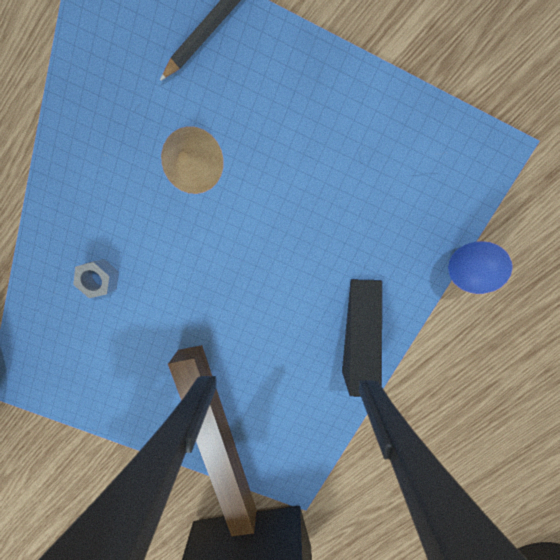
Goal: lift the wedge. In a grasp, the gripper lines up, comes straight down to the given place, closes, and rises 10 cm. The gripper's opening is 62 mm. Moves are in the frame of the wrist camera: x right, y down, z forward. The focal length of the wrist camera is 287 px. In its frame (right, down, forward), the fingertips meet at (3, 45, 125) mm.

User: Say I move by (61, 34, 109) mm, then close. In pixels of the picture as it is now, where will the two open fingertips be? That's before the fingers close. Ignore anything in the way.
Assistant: (321, 375) and (397, 377)

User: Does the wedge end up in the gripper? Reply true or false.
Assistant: true
